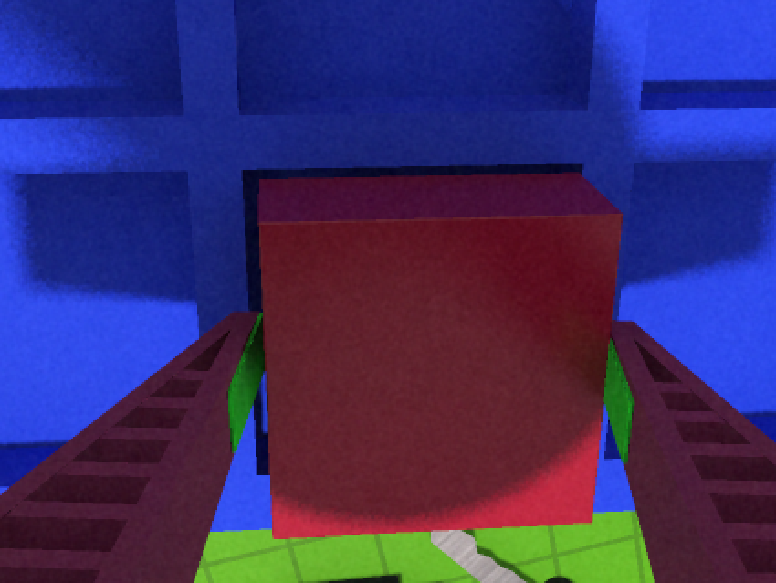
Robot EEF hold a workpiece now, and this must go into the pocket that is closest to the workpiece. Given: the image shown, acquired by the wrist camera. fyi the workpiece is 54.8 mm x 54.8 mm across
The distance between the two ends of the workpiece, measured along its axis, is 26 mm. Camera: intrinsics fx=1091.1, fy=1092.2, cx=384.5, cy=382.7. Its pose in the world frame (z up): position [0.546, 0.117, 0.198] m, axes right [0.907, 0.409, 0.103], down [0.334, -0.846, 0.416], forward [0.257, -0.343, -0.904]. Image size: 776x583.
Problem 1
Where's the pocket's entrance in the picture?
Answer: [412, 326]
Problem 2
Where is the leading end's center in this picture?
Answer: [418, 325]
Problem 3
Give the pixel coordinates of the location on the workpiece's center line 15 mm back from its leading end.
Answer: [429, 358]
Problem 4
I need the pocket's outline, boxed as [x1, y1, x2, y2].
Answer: [241, 163, 583, 475]
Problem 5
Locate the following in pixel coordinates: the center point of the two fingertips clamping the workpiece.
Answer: [430, 343]
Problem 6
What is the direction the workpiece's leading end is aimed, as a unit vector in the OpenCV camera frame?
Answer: [-0.10, -0.42, 0.90]
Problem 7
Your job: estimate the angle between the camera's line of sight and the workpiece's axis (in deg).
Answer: 23
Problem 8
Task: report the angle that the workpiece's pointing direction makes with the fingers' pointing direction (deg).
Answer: 9
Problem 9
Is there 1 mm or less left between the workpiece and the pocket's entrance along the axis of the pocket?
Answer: yes
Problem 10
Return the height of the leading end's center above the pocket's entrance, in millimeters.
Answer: 0.3
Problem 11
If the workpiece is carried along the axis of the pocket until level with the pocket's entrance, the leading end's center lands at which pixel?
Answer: [417, 325]
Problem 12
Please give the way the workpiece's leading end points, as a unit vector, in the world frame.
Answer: [0.00, 0.00, -1.00]
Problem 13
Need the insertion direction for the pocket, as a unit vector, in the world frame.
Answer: [0.00, 0.00, -1.00]
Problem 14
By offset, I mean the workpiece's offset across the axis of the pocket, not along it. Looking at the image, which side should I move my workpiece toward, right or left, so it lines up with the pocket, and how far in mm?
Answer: Left, 1.0 mm
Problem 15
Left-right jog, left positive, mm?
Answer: 1.0 mm
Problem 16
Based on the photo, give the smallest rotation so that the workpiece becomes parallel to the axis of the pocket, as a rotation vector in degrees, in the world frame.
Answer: [0, 0, 0]
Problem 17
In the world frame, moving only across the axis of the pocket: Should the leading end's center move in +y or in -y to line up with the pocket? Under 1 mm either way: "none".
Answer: none
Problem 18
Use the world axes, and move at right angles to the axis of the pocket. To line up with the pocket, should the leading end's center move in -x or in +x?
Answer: -x
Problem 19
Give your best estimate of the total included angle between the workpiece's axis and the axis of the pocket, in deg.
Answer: 0
